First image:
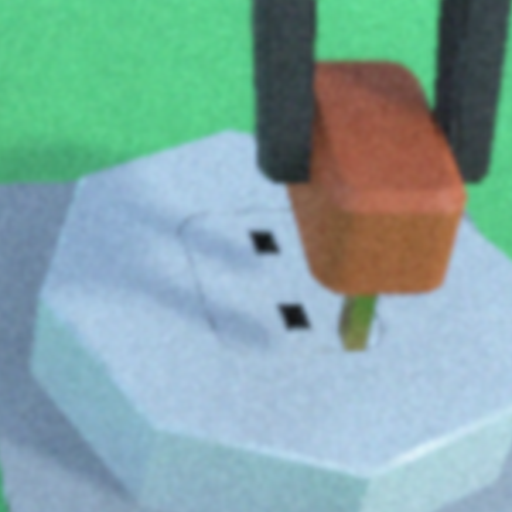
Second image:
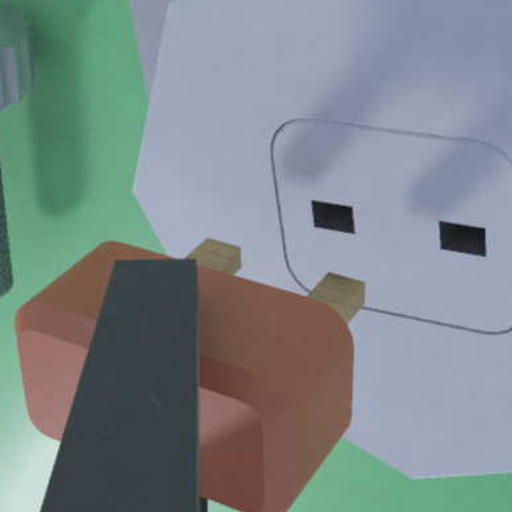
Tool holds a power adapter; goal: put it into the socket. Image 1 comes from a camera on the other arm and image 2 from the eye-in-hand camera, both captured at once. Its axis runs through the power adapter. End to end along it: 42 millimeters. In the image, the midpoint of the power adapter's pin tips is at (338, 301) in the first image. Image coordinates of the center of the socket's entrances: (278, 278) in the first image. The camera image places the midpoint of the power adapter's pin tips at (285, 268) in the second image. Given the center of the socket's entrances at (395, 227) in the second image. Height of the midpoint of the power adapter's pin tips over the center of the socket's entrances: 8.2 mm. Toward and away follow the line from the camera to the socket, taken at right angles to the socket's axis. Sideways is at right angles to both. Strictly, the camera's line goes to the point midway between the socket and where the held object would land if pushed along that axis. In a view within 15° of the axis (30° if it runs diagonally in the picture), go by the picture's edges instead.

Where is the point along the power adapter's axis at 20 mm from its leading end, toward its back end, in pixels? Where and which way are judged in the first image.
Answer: (356, 219)

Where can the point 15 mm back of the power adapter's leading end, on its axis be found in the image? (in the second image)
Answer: (238, 316)

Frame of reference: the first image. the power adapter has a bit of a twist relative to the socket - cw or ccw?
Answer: cw

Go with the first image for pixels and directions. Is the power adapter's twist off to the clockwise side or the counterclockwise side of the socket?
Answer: clockwise

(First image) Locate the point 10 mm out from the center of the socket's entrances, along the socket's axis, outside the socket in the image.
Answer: (288, 240)

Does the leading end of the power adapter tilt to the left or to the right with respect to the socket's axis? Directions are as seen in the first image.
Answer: right

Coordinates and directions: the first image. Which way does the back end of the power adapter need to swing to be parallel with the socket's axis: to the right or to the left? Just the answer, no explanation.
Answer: right

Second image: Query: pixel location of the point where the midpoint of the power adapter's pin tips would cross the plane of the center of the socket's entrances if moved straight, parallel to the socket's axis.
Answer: (309, 242)

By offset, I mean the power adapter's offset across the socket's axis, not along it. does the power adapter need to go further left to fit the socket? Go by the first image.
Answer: yes

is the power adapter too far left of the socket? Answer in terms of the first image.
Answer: no

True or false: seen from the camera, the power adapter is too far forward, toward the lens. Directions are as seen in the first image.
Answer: True

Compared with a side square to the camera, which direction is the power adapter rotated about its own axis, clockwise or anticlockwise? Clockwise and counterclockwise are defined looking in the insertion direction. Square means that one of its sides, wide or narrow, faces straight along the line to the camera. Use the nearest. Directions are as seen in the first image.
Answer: anticlockwise

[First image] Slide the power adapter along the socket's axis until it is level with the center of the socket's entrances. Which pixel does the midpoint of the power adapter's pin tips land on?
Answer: (329, 333)

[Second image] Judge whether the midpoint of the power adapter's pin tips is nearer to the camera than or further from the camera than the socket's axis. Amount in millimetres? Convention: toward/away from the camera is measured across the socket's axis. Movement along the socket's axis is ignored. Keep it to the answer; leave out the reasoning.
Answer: 14.5 mm further

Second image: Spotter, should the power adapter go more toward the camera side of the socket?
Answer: Yes
